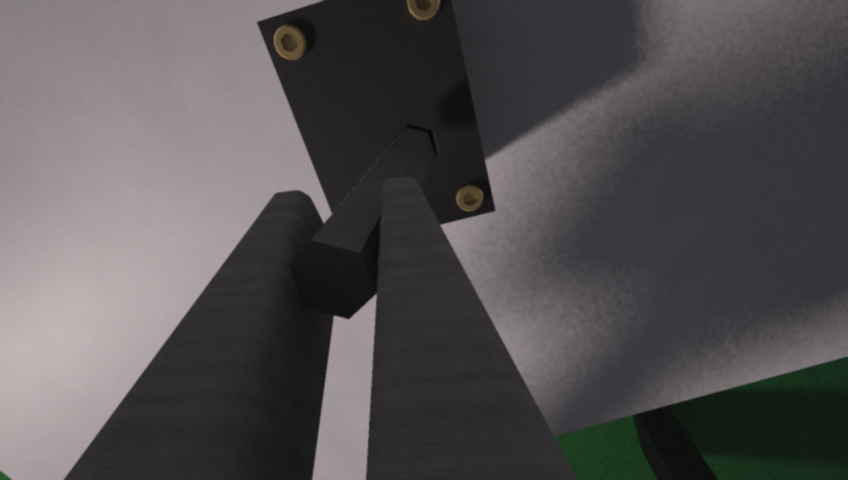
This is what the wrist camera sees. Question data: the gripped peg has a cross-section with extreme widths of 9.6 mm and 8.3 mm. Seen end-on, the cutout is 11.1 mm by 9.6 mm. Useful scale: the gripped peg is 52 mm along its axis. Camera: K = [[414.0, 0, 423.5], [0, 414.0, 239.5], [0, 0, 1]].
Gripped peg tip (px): (412, 148)
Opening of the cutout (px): (415, 147)
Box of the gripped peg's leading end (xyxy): [391, 127, 433, 169]
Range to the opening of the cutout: 9.8 cm
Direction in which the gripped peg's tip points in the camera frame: [0.13, -0.45, 0.88]
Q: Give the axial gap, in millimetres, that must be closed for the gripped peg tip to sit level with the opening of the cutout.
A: Unclear when looking along the axis: probably 0 to 10 mm. A look from the side would settle it.
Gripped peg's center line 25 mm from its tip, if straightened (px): (409, 185)
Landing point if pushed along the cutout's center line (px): (413, 140)
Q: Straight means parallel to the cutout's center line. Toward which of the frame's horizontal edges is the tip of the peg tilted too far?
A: Toward the top edge
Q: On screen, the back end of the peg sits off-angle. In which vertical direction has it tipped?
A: Down
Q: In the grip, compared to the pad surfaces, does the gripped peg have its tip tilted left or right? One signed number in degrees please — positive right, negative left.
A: 5
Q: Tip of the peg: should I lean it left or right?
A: Left.
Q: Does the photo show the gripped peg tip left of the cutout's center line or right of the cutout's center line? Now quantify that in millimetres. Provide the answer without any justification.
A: 0.4 mm left
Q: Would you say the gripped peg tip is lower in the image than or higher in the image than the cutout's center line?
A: Higher
